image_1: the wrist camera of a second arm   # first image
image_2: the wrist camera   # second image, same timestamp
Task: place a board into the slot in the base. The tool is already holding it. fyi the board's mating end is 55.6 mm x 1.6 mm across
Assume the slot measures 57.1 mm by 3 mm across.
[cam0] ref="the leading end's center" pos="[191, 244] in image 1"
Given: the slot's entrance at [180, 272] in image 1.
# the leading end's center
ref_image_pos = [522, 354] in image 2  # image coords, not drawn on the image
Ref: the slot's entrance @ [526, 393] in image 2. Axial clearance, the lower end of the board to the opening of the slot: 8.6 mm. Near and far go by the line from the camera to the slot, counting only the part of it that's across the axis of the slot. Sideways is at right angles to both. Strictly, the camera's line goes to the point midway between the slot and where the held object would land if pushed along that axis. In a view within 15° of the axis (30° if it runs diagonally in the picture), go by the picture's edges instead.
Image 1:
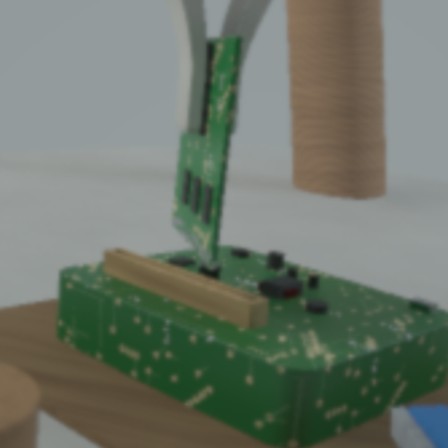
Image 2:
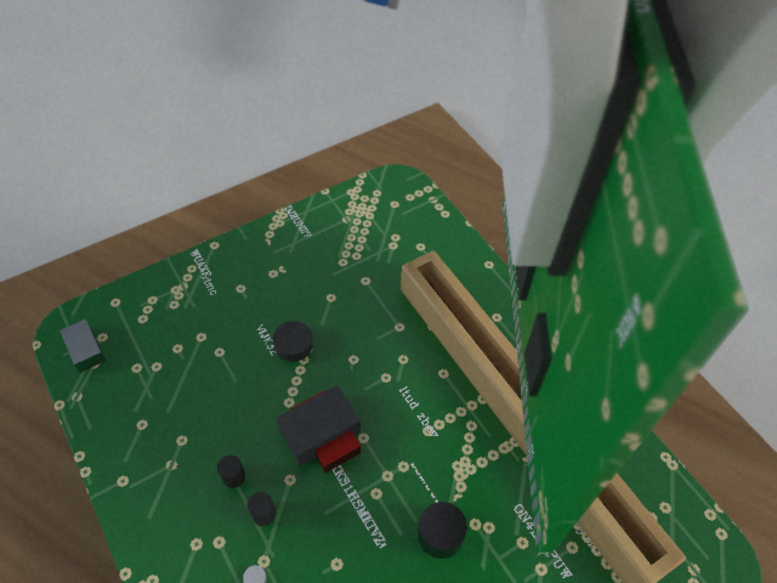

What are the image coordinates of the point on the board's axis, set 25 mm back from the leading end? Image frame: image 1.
[200, 155]
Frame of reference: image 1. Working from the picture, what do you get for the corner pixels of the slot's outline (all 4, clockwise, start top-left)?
[112, 250], [120, 249], [259, 298], [251, 300]
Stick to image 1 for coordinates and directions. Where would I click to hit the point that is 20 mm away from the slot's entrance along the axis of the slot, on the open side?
[185, 202]
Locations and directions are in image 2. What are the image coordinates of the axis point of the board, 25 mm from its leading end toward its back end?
[556, 250]
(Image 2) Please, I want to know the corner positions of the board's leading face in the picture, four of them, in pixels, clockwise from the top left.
[502, 209], [512, 209], [548, 549], [535, 549]
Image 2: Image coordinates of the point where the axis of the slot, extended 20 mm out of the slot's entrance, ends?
[555, 323]
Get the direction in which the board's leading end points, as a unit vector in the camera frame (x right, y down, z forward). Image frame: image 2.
[0.00, 0.55, 0.83]
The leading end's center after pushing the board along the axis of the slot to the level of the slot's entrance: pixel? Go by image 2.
[512, 382]
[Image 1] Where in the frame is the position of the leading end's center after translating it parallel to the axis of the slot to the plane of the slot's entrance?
[188, 274]
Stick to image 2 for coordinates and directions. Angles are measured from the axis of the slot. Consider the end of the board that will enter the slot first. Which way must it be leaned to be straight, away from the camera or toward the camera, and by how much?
Toward the camera, 1.5°
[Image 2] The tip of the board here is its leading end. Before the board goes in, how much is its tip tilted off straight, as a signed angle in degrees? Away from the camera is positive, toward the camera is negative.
+1.5°
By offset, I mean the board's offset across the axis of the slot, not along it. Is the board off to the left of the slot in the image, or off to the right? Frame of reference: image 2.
It's off to the left.
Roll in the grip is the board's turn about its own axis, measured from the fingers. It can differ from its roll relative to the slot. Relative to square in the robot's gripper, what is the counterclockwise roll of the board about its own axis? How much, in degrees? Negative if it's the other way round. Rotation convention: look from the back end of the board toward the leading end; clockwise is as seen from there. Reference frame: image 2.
0.0
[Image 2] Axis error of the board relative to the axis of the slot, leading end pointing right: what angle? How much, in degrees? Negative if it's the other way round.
+0.8
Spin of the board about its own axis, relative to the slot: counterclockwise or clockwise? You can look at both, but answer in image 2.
clockwise
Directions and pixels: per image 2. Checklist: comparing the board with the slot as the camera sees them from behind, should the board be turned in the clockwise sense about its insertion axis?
No
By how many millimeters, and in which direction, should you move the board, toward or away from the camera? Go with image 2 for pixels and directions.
0.8 mm toward the camera
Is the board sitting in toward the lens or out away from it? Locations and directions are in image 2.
out
